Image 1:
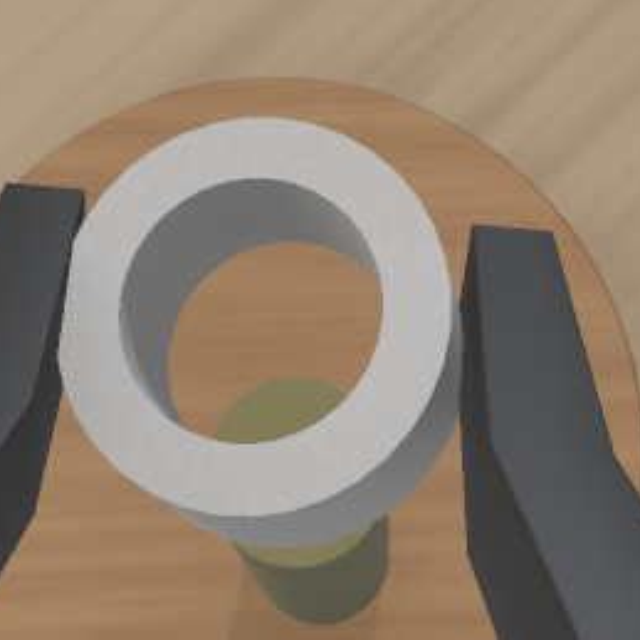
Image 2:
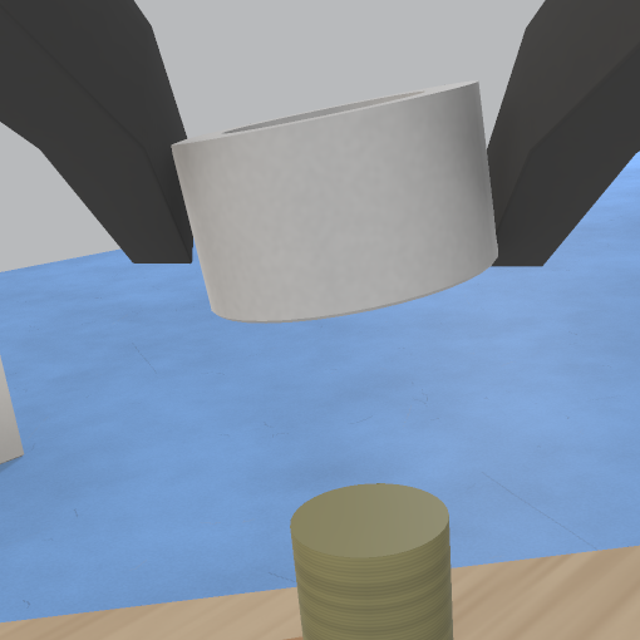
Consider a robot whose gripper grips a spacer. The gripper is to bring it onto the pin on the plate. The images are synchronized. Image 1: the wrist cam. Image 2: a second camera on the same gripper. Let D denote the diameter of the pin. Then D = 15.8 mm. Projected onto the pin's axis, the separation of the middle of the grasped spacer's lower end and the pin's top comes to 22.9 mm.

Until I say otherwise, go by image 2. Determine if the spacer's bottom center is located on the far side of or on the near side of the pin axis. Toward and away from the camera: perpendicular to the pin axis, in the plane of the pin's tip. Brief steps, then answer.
Bottom at (352, 279), pin at (369, 517)
Gap along the axis ≈ 22.9 mm
Pushed straight on, it lands at (369, 498)
Its miss has a component of 19.1 px to the far side
Scale that way ≈ 4.43 px/mm
Offset = 19.1 / 4.43 = 4.3 mm
=> Far side

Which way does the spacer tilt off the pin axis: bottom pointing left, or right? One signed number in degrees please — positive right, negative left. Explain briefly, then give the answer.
Bottom at (352, 279)
10 mm back along its center line: (332, 169)
If it were straight, that would be at (344, 167)
The difference has a component of 11.8 px left
At about 11.21 px/mm, that's 11.8 / 11.21 = 1.1 mm
Its rear end leans asin(1.1 / 10) = 6° that way, so its bottom points right
=> 6

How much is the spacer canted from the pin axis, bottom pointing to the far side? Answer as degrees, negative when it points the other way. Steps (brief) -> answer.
Bottom at (352, 279)
10 mm back along its center line: (332, 169)
If it were straight, that would be at (344, 167)
The difference has a component of 0.0 px to the far side
At about 1.04 px/mm, that's 0.0 / 1.04 = 0.0 mm
Its rear end leans asin(0.0 / 10) = 0° that way
=> 0
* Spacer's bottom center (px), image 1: (285, 358)
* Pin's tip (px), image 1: (295, 470)
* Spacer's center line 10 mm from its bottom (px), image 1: (261, 324)
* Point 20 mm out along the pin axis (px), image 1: (281, 424)
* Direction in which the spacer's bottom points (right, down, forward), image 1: [0.18, 0.44, 0.88]
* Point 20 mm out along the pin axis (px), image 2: (354, 321)
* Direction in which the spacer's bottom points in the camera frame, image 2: [0.19, 0.90, 0.39]
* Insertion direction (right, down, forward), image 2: [0.08, 0.92, 0.39]
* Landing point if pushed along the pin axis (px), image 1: (300, 419)
